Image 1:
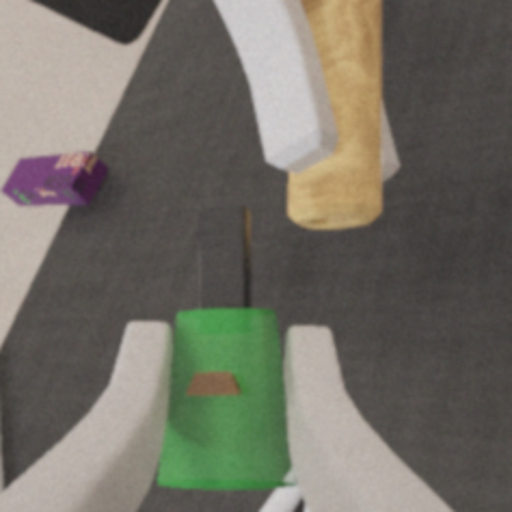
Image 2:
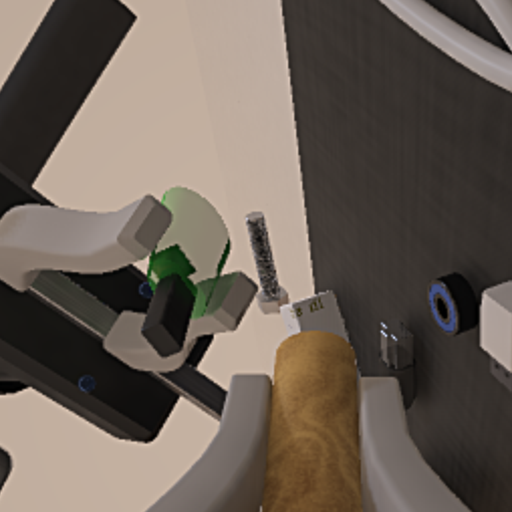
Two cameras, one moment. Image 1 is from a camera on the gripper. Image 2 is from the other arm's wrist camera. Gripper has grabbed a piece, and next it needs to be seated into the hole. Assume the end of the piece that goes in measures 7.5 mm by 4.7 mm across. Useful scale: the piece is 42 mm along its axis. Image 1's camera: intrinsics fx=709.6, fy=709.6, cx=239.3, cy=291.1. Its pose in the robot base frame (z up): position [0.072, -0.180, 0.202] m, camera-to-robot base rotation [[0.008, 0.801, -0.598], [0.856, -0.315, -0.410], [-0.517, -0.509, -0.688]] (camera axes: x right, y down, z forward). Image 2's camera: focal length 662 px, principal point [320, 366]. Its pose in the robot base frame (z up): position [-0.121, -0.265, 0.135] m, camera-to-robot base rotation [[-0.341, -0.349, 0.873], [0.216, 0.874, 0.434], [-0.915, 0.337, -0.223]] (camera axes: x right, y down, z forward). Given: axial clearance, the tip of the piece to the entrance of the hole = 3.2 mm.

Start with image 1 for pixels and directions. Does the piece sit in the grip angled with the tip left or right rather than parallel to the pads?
left

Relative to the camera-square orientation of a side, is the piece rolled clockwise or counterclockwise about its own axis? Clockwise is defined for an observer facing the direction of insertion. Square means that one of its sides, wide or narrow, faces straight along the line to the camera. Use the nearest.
counterclockwise

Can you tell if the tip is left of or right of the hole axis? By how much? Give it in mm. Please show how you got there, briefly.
Tip at [225, 209], hole at [335, 221]
Gap along the axis ≈ 3.2 mm
Pushed straight in, it lands at [225, 189]
Its miss has a component of 109.4 px left
Scale that way ≈ 5.85 px/mm
Offset = 109.4 / 5.85 = 18.7 mm
Answer: 18.7 mm left

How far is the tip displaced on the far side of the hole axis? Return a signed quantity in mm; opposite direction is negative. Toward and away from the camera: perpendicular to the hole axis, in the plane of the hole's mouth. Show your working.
Image 1: tip at [225, 209], hole at [335, 221]
Image 2: tip at [161, 341], hole at [314, 363]
Let g be the gap along the axis, d the offset away from image 1's camera, and s the offset to the right in image 1
s ≈ -18.7 mm
In image 1 it looks -1.8 mm out along the axis: 0.97 g + 0.23 d + 0.02 s = -1.8
In image 2 it looks -27.8 mm across the axis (right is positive): 0.78 d + 0.63 s = -27.8
Solving: g = 3.4 mm, d = -20.5 mm
Answer: -20.5

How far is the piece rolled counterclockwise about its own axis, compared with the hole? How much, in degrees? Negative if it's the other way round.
-27

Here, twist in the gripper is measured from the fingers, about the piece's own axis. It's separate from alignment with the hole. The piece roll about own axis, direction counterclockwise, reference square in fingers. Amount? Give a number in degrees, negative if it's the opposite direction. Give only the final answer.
+16

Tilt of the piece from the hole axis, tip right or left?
left

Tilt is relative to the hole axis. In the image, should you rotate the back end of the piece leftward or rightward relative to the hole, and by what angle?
Leftward, 2°
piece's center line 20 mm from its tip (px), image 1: [225, 336]
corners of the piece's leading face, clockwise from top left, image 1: [197, 207], [244, 204], [251, 211], [207, 215]
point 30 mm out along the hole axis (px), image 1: [333, 384]
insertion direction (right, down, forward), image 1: [0.03, -0.99, 0.13]
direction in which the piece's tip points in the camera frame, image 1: [-0.01, -0.99, 0.16]
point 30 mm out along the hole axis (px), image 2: [317, 266]
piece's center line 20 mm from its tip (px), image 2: [180, 280]
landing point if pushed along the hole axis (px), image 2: [158, 353]
